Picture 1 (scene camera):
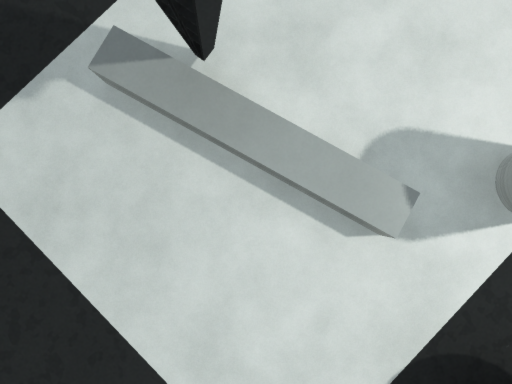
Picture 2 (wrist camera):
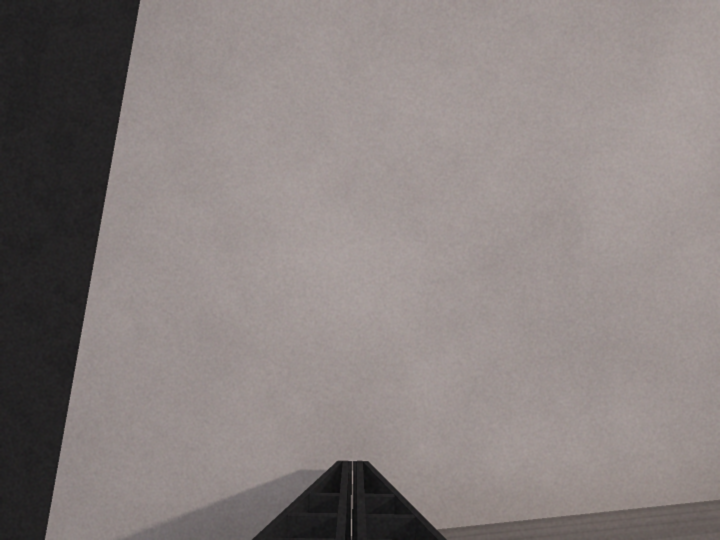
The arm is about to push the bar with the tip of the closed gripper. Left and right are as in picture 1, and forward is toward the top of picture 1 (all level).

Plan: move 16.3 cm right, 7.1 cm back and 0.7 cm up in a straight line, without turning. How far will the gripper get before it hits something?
All the way
